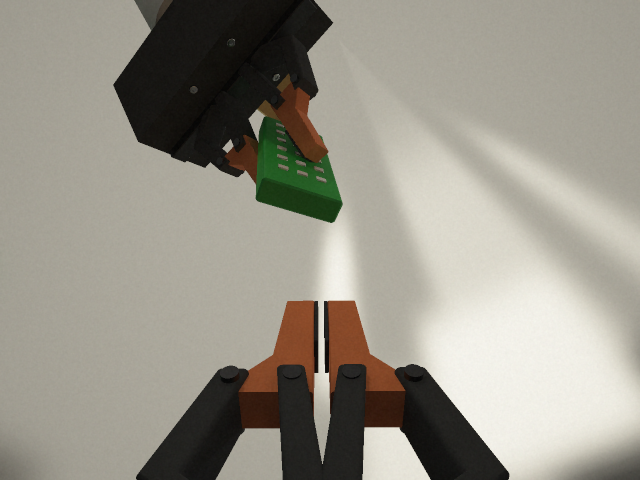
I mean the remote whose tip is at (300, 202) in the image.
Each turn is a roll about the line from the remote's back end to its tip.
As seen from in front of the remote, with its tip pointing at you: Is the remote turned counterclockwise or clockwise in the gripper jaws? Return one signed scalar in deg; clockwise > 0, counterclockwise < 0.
-23
